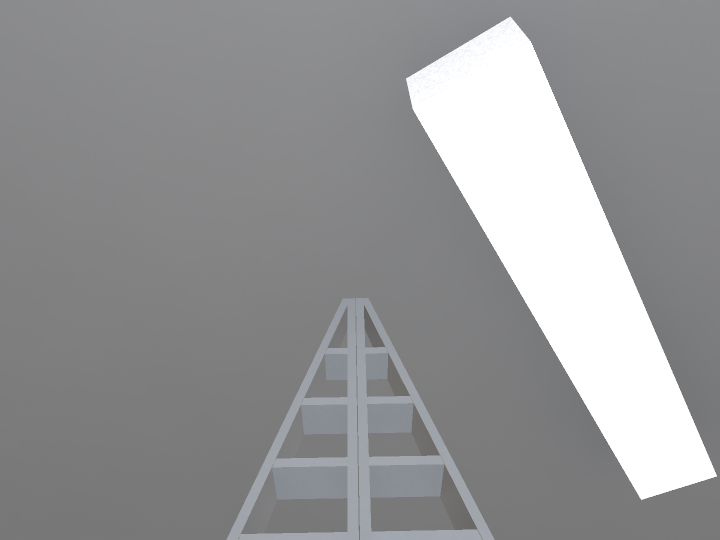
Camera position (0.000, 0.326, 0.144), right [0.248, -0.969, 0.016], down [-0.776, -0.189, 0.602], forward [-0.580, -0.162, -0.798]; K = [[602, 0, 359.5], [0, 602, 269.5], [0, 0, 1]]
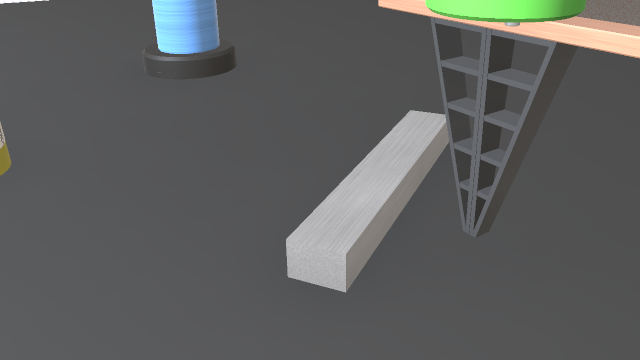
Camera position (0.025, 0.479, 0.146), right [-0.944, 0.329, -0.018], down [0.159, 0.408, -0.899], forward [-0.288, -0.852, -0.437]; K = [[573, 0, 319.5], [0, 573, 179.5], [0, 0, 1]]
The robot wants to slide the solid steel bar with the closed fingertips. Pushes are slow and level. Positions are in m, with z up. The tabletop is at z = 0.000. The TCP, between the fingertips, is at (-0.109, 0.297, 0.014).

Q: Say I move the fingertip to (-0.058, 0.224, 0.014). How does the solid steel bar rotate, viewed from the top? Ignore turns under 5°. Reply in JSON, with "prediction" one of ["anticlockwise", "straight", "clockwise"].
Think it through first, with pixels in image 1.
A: The push goes from (355, 309) to (683, 213).
In image 1, it goes mostly right.
The center of mass is at (591, 315). Projected to the push's height, it's at (596, 326).
The push's line passes above the center of mass.
Pushing right, above the center of mass, turns it clockwise.
Answer: {"prediction": "clockwise"}

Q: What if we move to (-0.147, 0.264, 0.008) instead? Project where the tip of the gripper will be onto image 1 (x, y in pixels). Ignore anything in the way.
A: (421, 398)

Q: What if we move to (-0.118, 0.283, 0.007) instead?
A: (391, 325)
